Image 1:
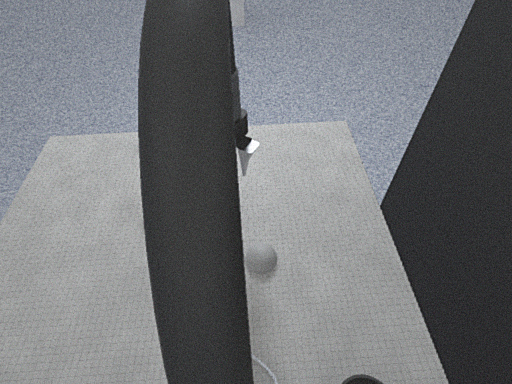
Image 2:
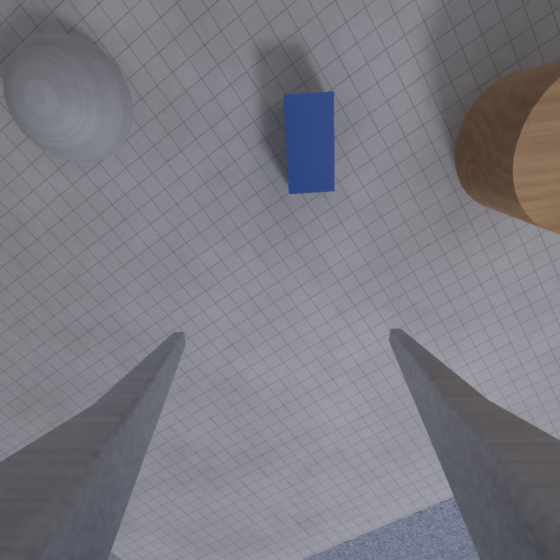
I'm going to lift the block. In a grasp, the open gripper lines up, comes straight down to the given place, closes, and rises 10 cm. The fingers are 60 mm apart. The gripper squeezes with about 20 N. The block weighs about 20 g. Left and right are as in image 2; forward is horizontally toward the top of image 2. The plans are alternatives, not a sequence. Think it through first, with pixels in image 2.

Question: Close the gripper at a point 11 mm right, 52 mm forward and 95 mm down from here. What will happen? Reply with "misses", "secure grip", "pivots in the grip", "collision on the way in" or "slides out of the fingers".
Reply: Open fingertips: (245, 139) and (369, 136)
Their height above the table: 9 mm
Way in: clear.
The fingers overlap it by 17 mm from their tips.
Width at the pads: 21 mm
Once gripped, the pads press on it head-on.
Weight: about 20 g
Center of mass: (308, 144), 3 mm horizontally from the middle of where it's gripped
The pads can hold that.
Answer: secure grip

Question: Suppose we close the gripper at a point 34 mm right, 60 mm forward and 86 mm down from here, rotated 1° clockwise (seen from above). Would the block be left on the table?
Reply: Open fingertips: (294, 119) and (428, 119)
Their height above the table: 18 mm
Way in: a finger hits the block at (294, 113).
Answer: Yes.

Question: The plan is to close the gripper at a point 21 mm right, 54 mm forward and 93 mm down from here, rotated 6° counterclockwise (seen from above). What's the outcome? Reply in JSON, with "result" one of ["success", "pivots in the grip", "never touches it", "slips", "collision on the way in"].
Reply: Open fingertips: (265, 142) and (392, 127)
Their height above the table: 11 mm
Way in: clear.
The fingers overlap it by 14 mm from their tips.
Width at the pads: 20 mm
Once gripped, the pads press on it head-on.
Weight: about 20 g
Center of mass: (308, 144), 3 mm horizontally from the middle of where it's gripped
The pads can hold that.
Answer: {"result": "success"}
